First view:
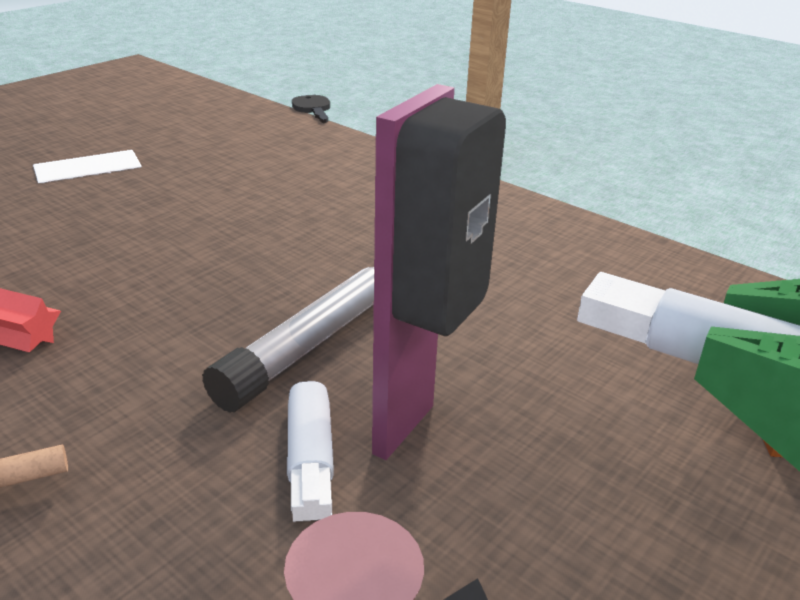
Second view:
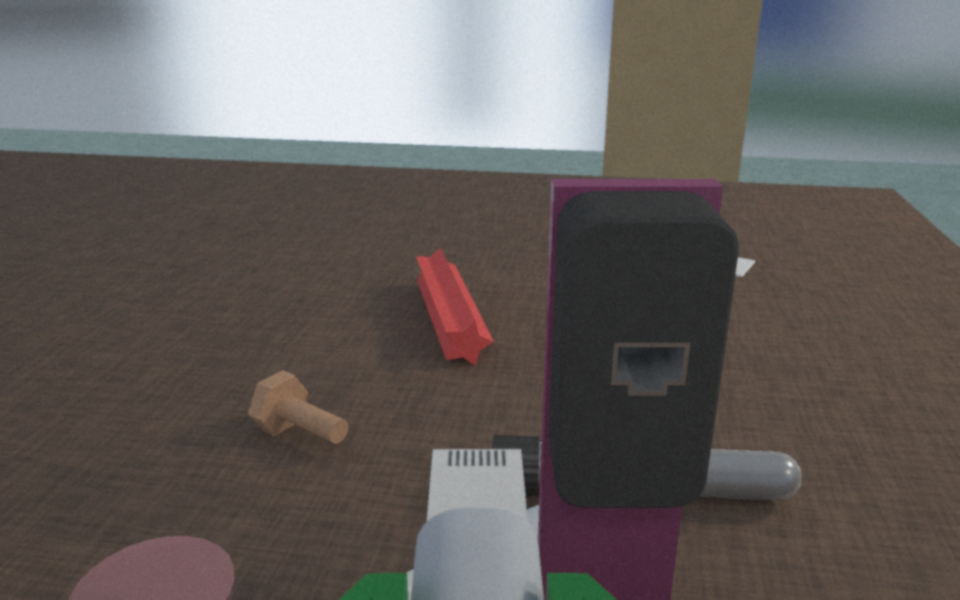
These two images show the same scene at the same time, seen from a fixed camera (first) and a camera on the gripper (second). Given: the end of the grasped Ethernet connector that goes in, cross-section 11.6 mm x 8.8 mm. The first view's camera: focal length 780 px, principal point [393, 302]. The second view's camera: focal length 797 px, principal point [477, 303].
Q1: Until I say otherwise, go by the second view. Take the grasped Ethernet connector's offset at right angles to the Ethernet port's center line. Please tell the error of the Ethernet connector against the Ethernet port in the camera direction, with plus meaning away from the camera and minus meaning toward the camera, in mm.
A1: -13.5 mm

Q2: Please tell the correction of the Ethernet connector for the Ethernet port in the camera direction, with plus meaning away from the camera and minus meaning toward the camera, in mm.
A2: +13.5 mm
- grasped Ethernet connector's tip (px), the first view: [588, 295]
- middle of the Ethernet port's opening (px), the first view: [478, 217]
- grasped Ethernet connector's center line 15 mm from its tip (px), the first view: [657, 317]
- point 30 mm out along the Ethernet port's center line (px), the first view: [583, 246]
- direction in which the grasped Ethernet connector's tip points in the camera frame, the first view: [-0.86, -0.30, 0.42]
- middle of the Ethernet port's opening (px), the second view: [650, 364]
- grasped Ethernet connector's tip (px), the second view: [477, 469]
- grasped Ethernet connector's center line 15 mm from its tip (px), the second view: [477, 545]
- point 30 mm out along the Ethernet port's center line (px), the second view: [689, 458]
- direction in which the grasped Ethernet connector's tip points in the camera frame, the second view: [0.00, -0.40, 0.91]
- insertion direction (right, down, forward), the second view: [0.00, -0.40, 0.92]
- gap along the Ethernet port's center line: 41.5 mm
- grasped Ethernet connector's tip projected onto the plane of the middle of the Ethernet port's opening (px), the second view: [477, 334]
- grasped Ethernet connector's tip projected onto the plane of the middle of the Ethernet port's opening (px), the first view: [422, 244]

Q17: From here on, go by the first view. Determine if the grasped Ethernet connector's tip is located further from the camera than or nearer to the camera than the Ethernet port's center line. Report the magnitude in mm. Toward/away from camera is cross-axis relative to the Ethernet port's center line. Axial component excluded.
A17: 30.8 mm nearer

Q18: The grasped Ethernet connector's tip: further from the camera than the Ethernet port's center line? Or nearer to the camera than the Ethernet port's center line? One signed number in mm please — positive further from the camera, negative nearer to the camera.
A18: -30.8
